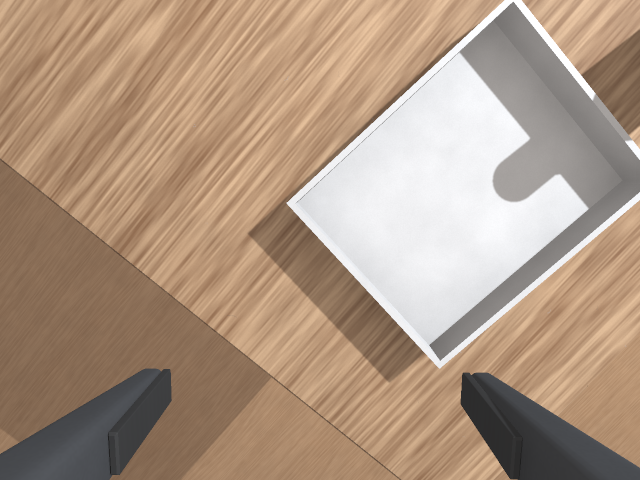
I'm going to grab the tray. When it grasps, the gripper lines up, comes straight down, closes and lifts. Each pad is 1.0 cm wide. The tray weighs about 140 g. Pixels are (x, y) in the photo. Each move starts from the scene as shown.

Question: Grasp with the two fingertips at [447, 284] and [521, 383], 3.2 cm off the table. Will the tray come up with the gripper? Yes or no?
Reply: No

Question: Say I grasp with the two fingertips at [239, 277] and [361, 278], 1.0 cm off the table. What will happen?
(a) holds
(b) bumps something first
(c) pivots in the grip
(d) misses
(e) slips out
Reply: b

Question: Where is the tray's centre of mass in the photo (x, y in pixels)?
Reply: [462, 191]

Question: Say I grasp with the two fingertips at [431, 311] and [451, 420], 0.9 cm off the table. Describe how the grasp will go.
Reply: It's held firmly, and lifts cleanly.

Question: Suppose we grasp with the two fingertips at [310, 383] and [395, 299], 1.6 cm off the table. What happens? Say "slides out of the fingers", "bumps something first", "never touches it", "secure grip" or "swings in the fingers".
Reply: secure grip

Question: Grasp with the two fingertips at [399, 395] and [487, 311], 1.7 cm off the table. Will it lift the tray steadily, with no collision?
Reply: No
